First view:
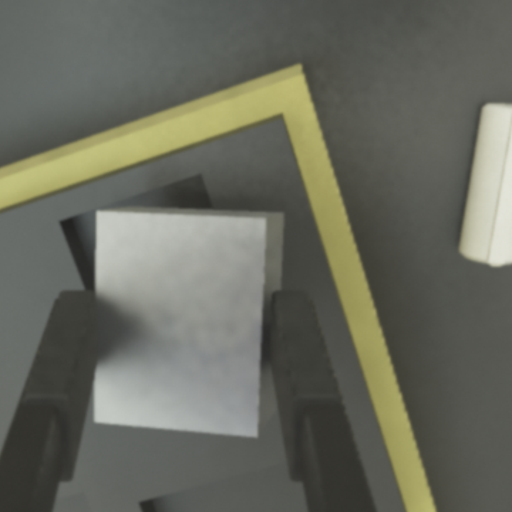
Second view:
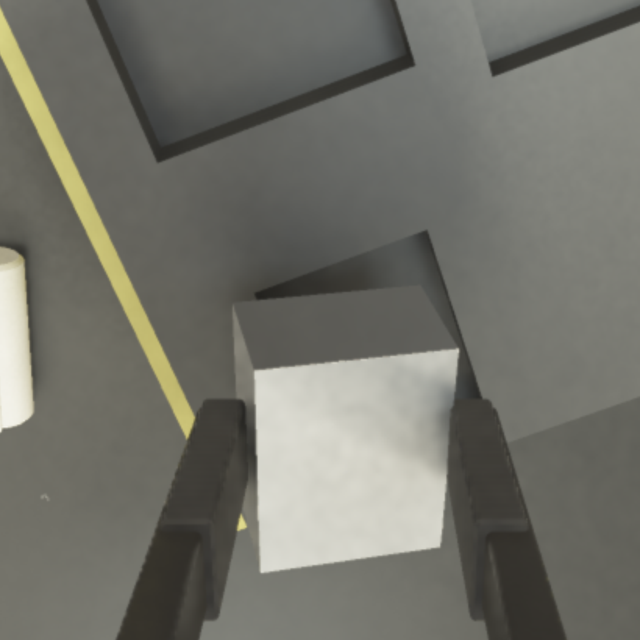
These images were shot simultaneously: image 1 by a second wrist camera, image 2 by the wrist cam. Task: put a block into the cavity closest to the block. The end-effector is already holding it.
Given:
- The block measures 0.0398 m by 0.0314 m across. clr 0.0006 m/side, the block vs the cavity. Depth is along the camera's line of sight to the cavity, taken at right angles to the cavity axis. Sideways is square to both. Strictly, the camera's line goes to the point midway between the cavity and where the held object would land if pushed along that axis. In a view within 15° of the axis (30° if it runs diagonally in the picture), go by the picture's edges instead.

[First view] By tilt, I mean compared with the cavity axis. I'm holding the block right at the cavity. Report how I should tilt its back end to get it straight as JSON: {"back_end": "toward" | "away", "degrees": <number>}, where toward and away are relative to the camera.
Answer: {"back_end": "away", "degrees": 5}

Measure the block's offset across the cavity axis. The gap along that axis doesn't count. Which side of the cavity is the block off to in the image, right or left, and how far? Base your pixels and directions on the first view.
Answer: Right, 9.8 mm

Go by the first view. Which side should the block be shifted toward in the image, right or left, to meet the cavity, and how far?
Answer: Left, 9.8 mm

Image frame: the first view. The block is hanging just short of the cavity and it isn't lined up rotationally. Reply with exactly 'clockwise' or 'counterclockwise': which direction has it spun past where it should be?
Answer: clockwise

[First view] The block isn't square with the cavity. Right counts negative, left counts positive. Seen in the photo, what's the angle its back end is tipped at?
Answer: 11°
